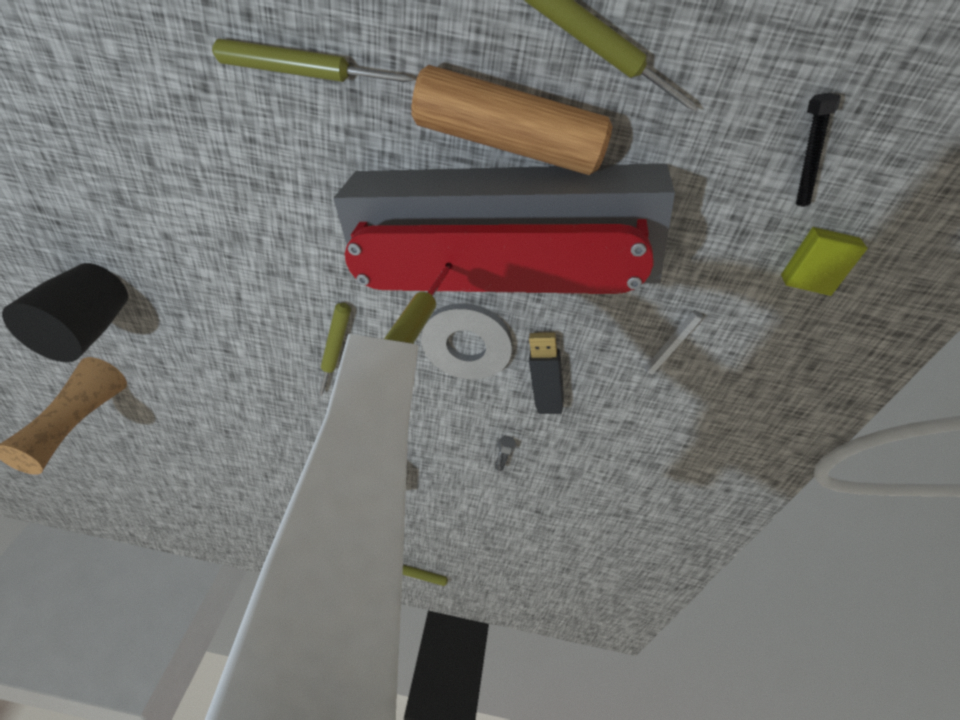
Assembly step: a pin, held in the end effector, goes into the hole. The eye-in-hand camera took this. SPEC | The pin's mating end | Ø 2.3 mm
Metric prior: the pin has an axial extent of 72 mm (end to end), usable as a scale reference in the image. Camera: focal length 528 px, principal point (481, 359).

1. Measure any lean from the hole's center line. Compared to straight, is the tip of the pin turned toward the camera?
No
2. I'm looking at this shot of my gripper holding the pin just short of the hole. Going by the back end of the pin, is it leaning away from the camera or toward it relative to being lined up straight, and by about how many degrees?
Toward the camera, 2°
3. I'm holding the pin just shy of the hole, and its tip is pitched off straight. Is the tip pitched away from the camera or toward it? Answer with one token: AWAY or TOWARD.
AWAY
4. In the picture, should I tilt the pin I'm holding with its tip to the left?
Yes
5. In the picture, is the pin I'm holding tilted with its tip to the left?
No
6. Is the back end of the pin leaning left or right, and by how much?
Left, 7°
